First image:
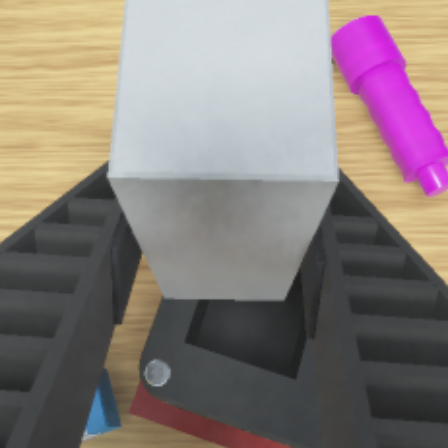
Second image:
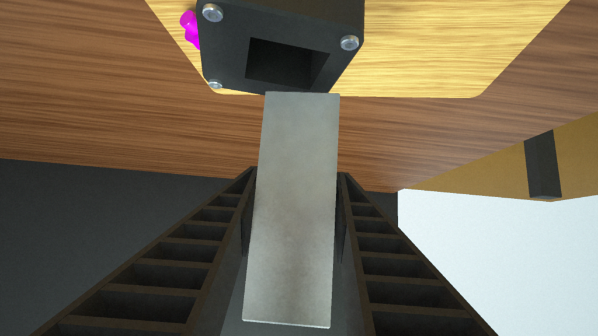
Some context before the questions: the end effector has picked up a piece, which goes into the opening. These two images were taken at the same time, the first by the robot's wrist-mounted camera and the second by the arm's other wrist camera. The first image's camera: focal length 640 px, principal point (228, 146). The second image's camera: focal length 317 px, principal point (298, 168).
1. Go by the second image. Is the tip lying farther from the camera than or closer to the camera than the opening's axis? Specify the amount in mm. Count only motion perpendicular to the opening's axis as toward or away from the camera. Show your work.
Tip at (304, 107), opening at (283, 66)
Gap along the axis ≈ 10.4 mm
Pushed straight in, it lands at (305, 84)
Its miss has a component of 15.6 px farther from the camera
Scale that way ≈ 1.3 px/mm
Offset = 15.6 / 1.3 = 12.0 mm
Answer: 12.0 mm farther
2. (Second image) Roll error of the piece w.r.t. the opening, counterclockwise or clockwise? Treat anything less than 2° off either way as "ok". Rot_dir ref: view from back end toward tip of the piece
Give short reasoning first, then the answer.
Across its tip, its midline runs from (272, 106) to (336, 108)
Matched to the opening, that would run from (272, 102) to (334, 112)
So it's rolled about 17° counterclockwise
Answer: counterclockwise
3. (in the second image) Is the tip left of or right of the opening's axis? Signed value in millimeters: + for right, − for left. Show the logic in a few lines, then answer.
Tip at (304, 107), opening at (283, 66)
Gap along the axis ≈ 10.4 mm
Pushed straight in, it lands at (305, 84)
Its miss has a component of 23.3 px right
Scale that way ≈ 2.5 px/mm
Offset = 23.3 / 2.5 = 9.3 mm
Answer: 9.3
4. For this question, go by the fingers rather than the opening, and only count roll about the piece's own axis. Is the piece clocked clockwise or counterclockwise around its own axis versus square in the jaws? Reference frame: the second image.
counterclockwise
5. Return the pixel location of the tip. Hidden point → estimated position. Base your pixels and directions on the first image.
(225, 242)
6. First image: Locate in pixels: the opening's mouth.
(256, 304)
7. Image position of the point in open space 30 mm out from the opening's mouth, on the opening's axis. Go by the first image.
(262, 279)
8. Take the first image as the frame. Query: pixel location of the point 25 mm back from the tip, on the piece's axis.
(225, 210)
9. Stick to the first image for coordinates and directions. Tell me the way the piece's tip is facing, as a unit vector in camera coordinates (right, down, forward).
[0.00, 0.40, 0.92]
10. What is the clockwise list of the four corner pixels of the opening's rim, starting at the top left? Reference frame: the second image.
(250, 36), (330, 53), (309, 89), (244, 78)
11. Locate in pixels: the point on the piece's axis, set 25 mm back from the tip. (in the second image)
(300, 166)
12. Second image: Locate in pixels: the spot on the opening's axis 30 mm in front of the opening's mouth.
(277, 141)
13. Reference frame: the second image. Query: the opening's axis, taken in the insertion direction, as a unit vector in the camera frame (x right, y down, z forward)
[0.07, -0.97, 0.24]
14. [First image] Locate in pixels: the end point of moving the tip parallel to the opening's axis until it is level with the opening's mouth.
(225, 253)
